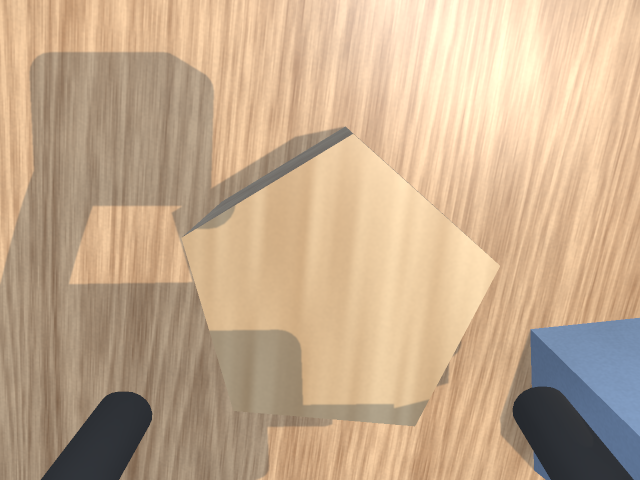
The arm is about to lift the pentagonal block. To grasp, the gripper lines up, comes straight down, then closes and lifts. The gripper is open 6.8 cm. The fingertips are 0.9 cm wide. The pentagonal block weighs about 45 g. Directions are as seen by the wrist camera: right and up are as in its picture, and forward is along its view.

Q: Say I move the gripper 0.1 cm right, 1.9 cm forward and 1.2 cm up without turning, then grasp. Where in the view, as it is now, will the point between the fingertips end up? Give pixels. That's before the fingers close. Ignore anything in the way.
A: (335, 329)

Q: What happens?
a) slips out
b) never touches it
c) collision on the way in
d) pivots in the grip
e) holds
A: e

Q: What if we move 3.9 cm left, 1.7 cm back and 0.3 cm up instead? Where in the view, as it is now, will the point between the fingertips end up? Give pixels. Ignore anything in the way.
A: (85, 425)
